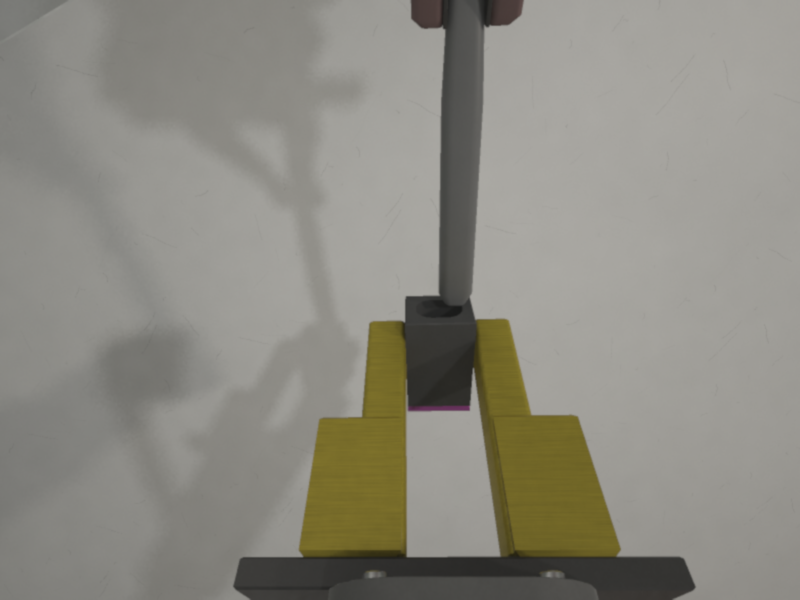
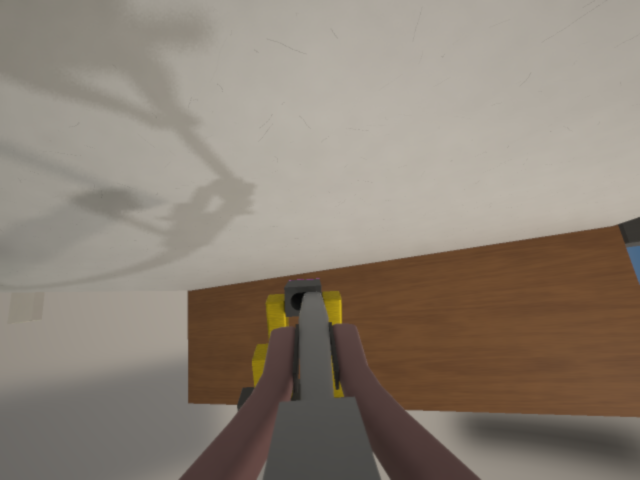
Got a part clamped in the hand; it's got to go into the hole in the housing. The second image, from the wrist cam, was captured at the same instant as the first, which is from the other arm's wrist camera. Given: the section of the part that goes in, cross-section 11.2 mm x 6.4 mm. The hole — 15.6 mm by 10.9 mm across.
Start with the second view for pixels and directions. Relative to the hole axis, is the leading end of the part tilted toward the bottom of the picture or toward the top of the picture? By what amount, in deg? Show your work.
Leading end at (312, 296)
50 mm back along its center line: (313, 313)
If it were straight, that would be at (313, 317)
The difference has a component of 4.5 px toward the top of the picture
At about 2.43 px/mm, that's 4.5 / 2.43 = 1.9 mm
Its tail end leans asin(1.9 / 50) = 2° that way, so its leading end points toward the bottom of the picture
=> down, 2 degrees
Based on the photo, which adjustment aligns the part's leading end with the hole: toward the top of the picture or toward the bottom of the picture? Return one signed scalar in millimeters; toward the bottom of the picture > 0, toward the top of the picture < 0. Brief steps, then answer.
Leading end at (312, 296), hole at (303, 301)
Gap along the axis ≈ 0.5 mm
Pushed straight in, it lands at (312, 296)
Its miss has a component of 4.9 px toward the top of the picture
Scale that way ≈ 1.68 px/mm
Offset = 4.9 / 1.68 = 2.9 mm
=> +2.9
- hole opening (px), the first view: (438, 308)
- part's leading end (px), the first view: (454, 302)
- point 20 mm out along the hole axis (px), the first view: (440, 253)
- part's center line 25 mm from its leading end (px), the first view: (457, 231)
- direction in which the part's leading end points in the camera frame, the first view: [0.03, 0.87, 0.49]
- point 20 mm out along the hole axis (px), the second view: (302, 308)
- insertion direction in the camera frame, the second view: [-0.04, 0.03, 1.00]
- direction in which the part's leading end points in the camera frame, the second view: [-0.03, 0.07, 1.00]
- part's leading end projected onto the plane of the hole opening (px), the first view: (454, 303)
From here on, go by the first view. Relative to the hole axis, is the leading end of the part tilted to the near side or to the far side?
near side
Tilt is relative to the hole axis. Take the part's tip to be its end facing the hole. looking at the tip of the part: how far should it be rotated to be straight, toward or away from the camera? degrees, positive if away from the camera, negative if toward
+2°
